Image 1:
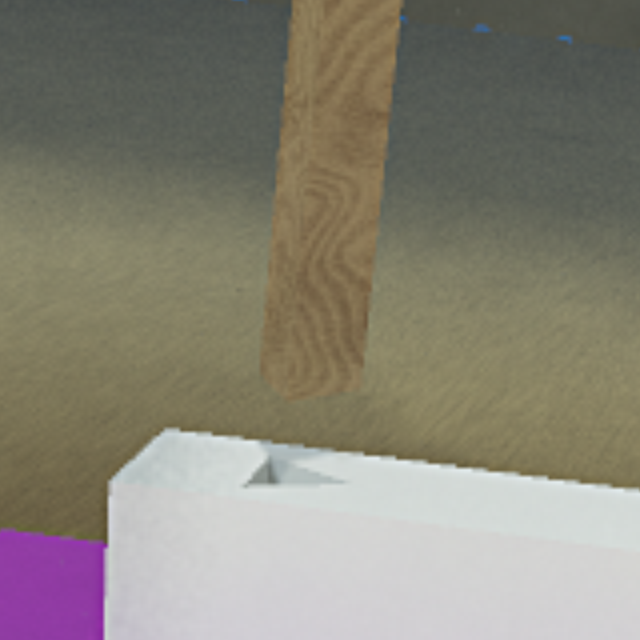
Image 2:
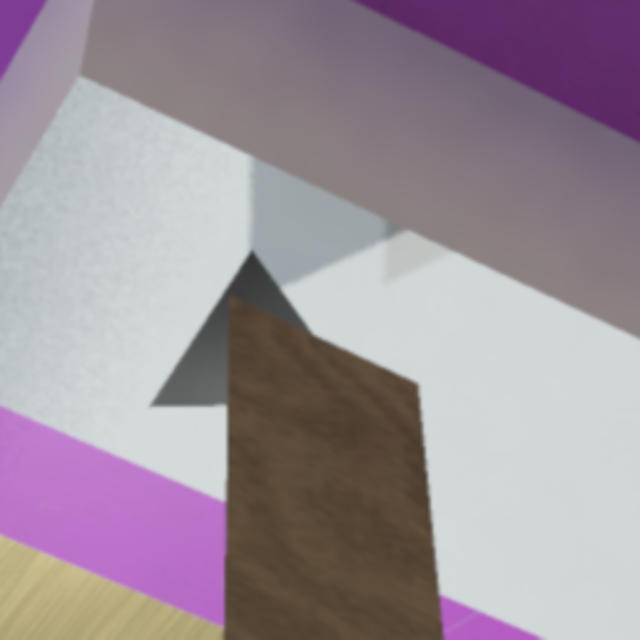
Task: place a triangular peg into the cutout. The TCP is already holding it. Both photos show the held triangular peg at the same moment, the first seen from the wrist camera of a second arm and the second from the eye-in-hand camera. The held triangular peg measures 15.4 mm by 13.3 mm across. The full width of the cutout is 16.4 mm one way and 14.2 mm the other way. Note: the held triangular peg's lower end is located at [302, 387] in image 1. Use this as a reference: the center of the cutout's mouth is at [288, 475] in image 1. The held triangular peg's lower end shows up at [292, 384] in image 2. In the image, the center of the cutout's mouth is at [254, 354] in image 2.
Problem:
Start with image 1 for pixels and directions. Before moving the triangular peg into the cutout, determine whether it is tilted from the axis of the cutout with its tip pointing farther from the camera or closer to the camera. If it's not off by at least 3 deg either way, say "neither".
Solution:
neither
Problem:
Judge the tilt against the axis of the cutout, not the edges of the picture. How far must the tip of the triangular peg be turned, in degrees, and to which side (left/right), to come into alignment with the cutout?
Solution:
2 degrees, right
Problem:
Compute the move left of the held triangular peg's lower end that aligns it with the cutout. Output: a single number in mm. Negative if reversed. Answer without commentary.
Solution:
1.2
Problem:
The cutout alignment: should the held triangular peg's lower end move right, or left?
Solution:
Left
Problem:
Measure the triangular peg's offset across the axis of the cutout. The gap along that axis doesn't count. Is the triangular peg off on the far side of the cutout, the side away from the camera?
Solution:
Yes
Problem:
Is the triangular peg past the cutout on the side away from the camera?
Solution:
Yes
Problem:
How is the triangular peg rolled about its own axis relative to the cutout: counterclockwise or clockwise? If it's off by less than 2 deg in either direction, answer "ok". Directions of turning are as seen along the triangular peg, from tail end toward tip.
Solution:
Counterclockwise
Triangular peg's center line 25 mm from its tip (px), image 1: [318, 217]
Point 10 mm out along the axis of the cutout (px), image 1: [292, 408]
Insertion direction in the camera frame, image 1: [-0.10, 0.94, 0.33]
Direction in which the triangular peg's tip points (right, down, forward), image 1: [-0.13, 0.93, 0.34]
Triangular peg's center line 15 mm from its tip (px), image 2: [295, 527]
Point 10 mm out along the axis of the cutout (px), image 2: [251, 437]
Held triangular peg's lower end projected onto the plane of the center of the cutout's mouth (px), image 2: [294, 291]
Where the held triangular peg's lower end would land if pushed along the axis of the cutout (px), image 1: [297, 463]
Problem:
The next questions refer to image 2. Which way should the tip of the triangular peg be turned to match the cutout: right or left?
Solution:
Right
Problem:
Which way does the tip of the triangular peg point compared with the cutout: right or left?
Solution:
Left
